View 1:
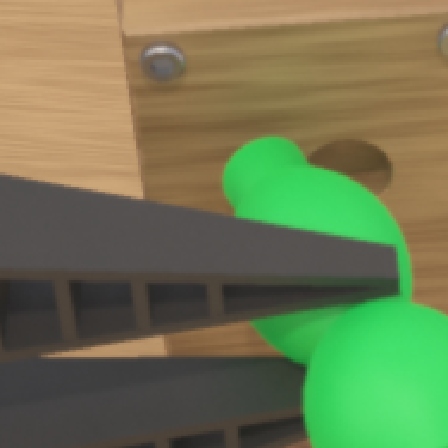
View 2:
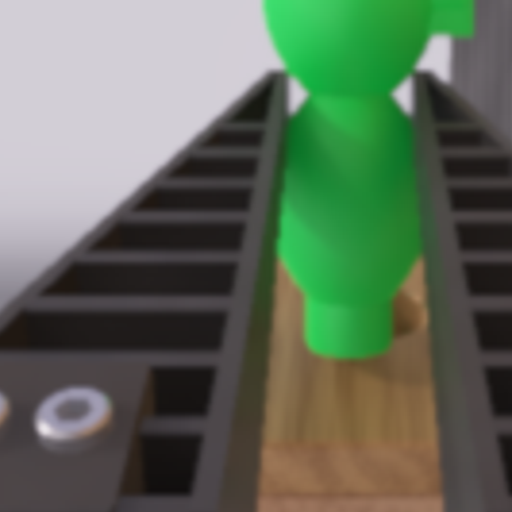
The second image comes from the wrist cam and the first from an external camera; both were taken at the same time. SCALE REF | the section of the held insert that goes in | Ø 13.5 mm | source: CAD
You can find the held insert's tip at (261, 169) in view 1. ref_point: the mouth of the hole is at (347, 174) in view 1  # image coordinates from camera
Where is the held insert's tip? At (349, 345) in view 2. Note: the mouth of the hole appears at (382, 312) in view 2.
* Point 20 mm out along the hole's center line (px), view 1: (354, 263)
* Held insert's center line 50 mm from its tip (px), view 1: (391, 386)
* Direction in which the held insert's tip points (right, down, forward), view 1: [-0.45, -0.56, 0.70]
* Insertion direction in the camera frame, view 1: [-0.12, -0.61, 0.78]
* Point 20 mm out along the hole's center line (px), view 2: (383, 209)
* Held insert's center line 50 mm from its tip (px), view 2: (350, 26)
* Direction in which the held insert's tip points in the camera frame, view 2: [0.00, 1.00, 0.08]
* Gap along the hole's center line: 3.3 mm
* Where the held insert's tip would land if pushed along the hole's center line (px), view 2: (349, 362)
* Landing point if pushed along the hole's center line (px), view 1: (260, 155)

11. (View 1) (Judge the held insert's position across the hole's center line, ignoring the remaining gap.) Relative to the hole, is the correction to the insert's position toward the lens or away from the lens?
Away from the lens

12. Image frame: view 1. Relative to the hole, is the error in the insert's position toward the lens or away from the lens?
Toward the lens

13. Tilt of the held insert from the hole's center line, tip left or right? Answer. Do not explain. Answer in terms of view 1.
Left

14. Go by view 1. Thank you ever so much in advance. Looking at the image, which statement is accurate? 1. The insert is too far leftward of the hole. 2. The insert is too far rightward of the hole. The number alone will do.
1

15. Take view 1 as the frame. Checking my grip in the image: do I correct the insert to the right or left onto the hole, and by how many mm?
Right, 13.4 mm

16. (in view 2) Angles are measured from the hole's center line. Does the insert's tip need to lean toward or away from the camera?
It needs to lean away from the camera.

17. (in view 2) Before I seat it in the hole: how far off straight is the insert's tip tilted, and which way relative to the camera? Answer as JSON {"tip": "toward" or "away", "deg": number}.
{"tip": "toward", "deg": 20}
